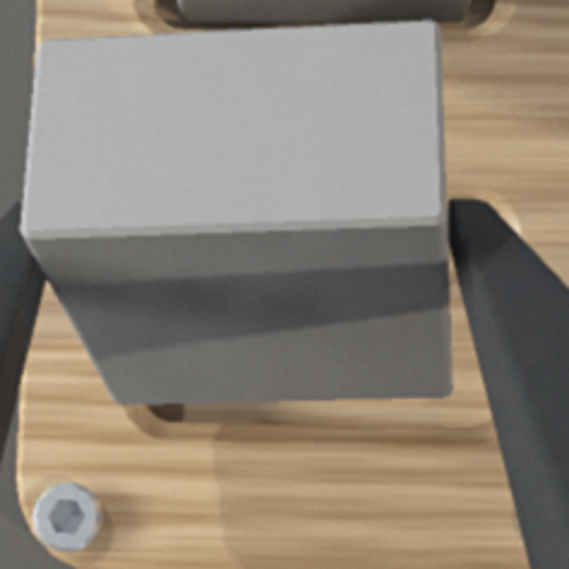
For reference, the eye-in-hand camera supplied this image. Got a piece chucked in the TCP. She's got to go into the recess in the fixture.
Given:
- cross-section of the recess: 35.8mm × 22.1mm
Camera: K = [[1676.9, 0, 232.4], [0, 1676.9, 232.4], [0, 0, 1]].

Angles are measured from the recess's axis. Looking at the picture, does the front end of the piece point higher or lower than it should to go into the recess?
lower
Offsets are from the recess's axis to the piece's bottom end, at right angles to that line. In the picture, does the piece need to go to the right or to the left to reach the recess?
It needs to go to the right.
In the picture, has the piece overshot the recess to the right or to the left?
It has overshot to the left.
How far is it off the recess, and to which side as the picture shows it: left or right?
3.6 mm to the left
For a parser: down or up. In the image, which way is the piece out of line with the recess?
down
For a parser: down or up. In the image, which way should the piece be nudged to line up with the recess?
up
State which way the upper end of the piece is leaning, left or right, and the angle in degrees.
Left, 5 degrees
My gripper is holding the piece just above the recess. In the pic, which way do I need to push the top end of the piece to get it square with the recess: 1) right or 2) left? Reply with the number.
1
